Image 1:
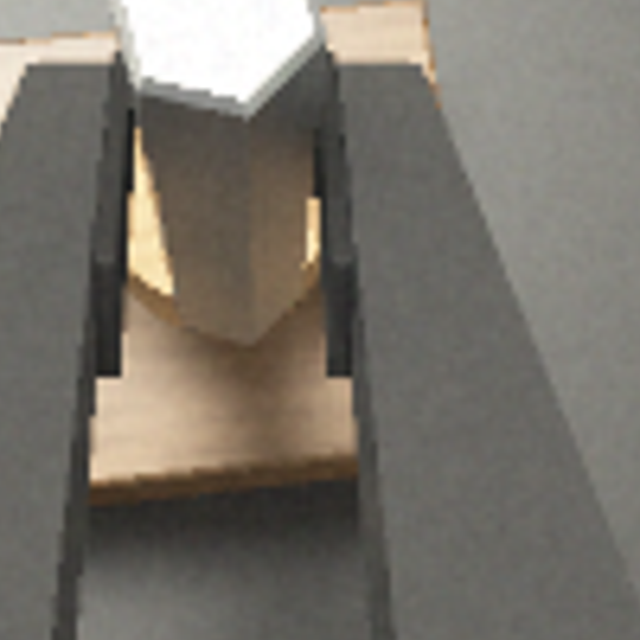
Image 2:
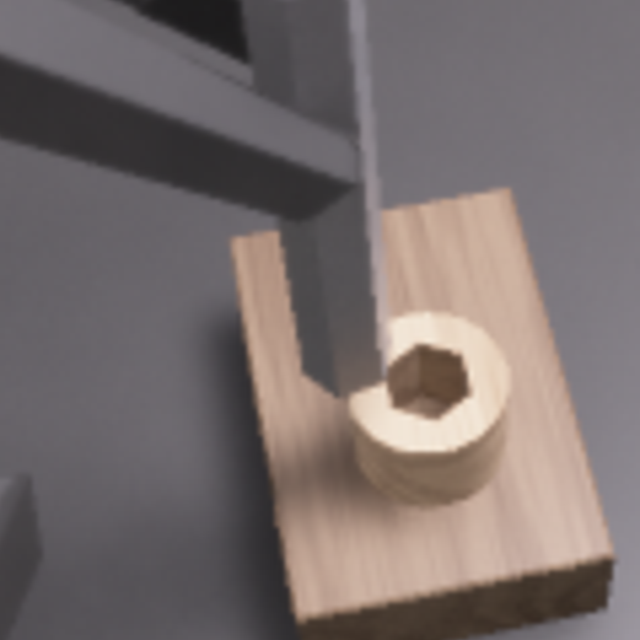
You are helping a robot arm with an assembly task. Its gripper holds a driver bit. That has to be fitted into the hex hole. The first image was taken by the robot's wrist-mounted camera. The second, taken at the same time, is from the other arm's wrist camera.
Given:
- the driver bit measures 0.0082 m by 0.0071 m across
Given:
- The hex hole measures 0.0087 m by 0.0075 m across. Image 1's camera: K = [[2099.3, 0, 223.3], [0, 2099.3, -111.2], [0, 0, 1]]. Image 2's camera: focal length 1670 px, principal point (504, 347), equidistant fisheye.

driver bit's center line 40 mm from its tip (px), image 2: (309, 50)
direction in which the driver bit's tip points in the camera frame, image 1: [0.02, 0.36, 0.93]

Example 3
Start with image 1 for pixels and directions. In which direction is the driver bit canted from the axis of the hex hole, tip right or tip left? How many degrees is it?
right, 1°

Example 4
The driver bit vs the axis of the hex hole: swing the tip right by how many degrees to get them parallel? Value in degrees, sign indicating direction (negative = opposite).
-1
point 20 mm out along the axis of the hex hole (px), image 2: (420, 254)
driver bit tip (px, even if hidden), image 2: (347, 362)

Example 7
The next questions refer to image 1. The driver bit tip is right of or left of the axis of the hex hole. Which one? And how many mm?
right, 1.0 mm

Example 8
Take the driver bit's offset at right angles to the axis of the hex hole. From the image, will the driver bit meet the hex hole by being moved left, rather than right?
Yes
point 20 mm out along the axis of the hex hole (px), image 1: (214, 96)
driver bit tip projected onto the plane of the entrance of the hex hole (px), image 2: (352, 397)
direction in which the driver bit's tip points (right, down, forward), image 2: [-0.01, 0.54, 0.84]
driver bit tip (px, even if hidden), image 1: (233, 277)
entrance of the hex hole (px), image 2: (427, 381)

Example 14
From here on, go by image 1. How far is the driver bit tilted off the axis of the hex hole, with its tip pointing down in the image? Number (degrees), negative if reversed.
0

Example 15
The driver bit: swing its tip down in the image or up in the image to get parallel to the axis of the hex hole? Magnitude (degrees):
0°

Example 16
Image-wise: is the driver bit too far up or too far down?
Too far down

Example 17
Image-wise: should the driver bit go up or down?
Up

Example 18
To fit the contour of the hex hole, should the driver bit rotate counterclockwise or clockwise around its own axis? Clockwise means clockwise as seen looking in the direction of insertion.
counterclockwise

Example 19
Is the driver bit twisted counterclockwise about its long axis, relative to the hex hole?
no
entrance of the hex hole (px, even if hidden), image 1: (217, 185)
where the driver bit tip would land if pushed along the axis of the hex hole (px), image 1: (233, 297)

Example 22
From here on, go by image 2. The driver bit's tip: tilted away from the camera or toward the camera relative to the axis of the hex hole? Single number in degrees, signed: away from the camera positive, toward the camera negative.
-1

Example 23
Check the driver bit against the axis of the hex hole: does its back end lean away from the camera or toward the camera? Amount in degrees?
away, 1°
